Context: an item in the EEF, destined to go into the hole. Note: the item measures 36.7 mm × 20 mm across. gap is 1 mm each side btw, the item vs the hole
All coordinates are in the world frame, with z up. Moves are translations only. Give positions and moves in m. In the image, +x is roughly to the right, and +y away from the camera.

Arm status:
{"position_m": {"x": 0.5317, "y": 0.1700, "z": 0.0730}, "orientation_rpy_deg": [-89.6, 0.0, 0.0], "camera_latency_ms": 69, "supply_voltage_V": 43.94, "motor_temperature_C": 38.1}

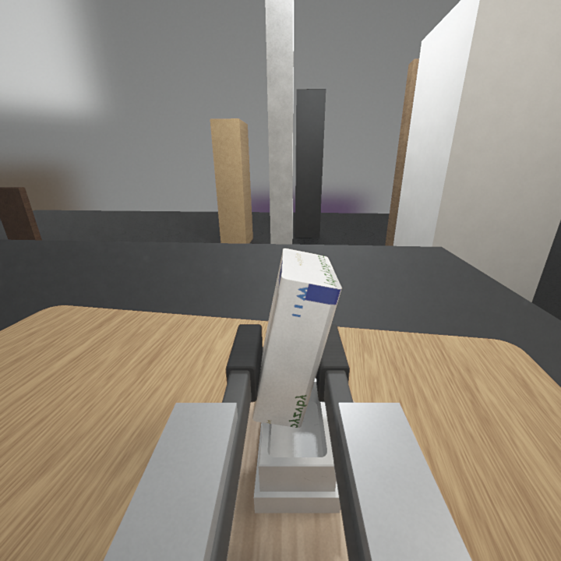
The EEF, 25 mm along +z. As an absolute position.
{"x": 0.5317, "y": 0.1700, "z": 0.0980}
